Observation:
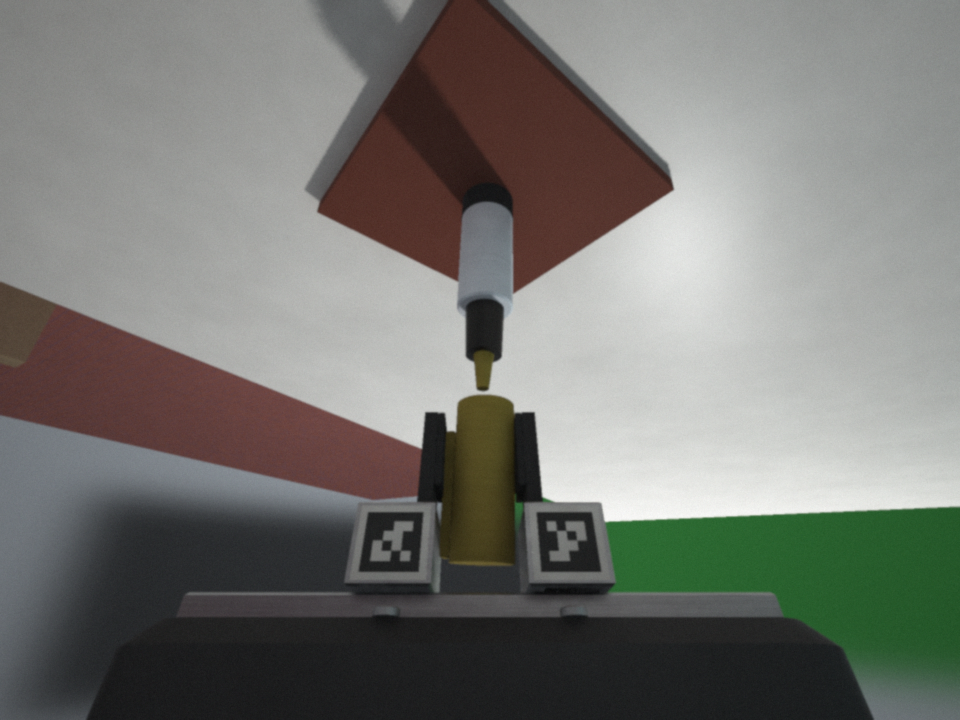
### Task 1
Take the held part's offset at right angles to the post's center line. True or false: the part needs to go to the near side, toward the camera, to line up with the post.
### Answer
True
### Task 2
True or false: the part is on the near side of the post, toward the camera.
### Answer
False
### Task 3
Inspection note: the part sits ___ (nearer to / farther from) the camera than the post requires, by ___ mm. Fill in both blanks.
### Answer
Farther from, 4.4 mm
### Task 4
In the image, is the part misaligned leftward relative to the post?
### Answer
No
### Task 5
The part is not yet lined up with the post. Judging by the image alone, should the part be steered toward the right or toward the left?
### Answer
Toward the left
